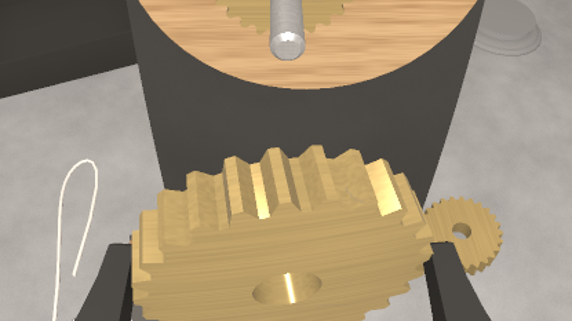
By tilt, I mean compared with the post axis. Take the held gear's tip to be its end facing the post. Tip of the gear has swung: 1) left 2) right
1

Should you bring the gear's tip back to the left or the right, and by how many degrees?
The right, 9°

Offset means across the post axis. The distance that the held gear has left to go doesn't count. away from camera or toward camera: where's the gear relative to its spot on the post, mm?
toward camera, 3 mm

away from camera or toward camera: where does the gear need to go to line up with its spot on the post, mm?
away from camera, 3 mm

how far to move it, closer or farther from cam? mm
farther, 3 mm

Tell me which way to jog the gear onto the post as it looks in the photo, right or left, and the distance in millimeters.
Right, 3 millimeters
